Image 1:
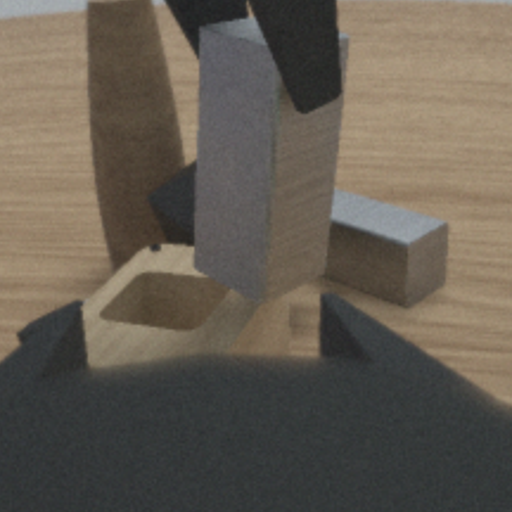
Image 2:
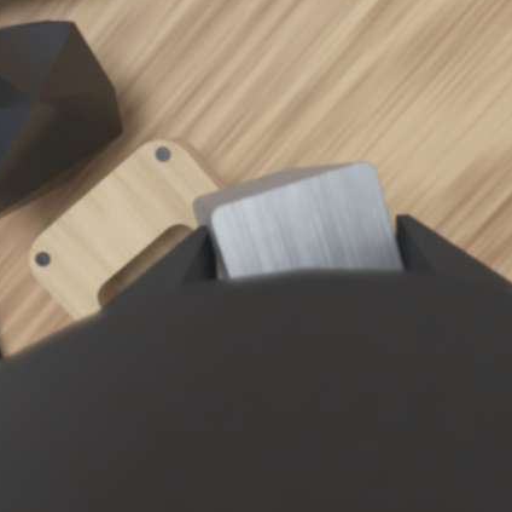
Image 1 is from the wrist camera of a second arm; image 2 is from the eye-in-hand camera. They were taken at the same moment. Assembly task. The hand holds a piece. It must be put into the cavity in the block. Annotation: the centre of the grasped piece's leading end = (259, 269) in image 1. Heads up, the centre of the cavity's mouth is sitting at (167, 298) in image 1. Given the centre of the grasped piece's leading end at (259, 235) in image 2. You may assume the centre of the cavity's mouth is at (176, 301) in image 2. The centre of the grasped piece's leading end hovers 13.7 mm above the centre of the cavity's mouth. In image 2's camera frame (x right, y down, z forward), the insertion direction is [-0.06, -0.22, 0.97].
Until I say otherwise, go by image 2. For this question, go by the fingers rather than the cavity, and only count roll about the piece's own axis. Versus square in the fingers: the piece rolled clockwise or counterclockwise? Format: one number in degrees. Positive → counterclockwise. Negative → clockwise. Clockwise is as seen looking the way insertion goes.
14
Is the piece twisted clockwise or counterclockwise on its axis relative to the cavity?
Clockwise
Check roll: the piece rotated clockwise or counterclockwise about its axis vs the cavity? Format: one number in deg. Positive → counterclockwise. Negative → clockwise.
-23
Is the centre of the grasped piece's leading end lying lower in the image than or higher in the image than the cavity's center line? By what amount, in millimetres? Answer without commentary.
Higher, 21.3 mm
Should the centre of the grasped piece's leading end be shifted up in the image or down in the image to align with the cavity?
Down
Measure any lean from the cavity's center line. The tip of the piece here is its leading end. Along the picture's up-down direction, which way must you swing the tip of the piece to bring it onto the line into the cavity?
Upward
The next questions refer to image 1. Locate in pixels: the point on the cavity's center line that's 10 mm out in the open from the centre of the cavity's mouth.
(163, 271)
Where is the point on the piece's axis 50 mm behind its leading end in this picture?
(270, 113)
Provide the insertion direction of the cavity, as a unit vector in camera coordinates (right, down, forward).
[0.10, 0.83, 0.54]
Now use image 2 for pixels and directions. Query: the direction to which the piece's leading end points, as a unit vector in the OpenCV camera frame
[-0.16, -0.14, 0.98]
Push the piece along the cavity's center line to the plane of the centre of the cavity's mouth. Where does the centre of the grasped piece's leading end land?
(258, 228)
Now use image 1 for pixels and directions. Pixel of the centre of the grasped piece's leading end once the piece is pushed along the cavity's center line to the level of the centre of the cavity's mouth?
(261, 309)
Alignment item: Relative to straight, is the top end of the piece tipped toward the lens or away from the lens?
The top end is tipped 3° toward the lens.
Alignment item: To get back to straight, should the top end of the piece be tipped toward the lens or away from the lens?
The top end should be tipped 3° away from the lens.
